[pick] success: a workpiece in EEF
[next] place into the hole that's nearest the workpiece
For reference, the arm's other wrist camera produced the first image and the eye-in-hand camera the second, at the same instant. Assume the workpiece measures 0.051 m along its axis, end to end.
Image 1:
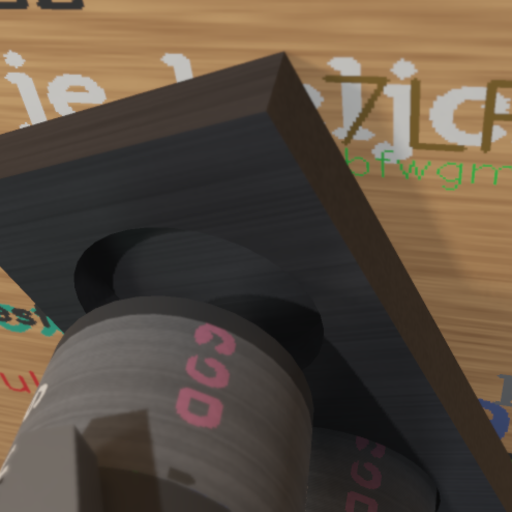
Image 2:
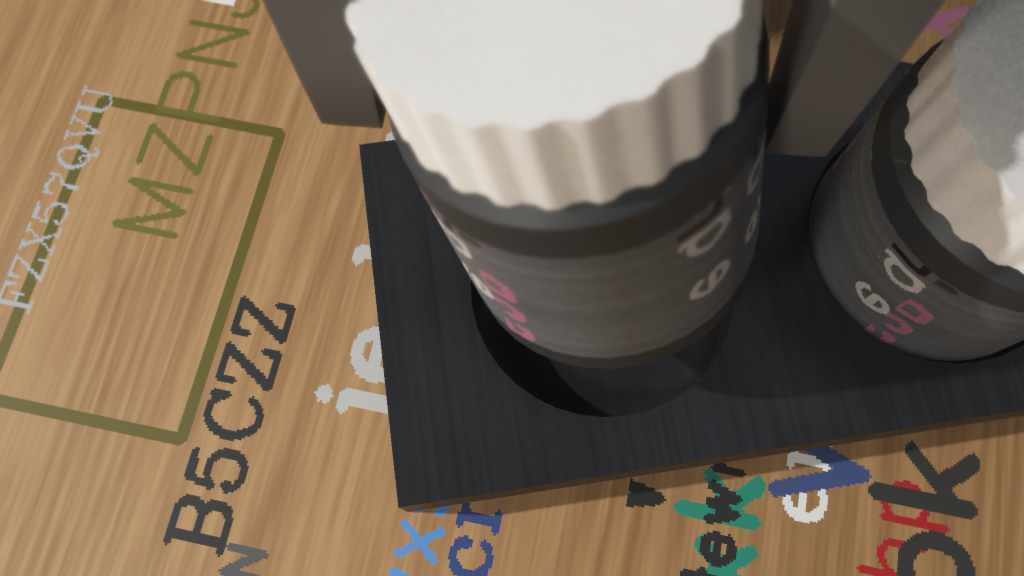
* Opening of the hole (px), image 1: (194, 313)
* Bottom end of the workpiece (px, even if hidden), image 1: (181, 391)
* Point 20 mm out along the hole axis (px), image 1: (160, 423)
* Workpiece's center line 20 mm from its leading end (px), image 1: (152, 500)
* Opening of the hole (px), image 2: (602, 285)
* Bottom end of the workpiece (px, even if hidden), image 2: (611, 243)
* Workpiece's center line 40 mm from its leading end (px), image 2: (566, 46)
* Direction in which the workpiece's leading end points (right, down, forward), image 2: [0.22, 0.44, 0.87]
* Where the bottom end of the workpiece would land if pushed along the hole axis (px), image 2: (602, 275)
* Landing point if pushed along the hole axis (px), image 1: (204, 313)

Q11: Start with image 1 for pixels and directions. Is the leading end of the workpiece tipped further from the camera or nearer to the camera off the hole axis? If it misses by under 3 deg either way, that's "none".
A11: Further

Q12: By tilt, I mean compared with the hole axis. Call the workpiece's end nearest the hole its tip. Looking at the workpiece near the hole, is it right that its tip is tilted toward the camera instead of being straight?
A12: No

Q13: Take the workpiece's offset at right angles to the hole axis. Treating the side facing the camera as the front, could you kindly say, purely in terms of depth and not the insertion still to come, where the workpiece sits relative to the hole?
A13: In front of it

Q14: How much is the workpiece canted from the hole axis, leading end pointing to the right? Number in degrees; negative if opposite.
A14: -2

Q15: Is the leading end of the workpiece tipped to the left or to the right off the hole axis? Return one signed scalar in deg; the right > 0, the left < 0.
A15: -2
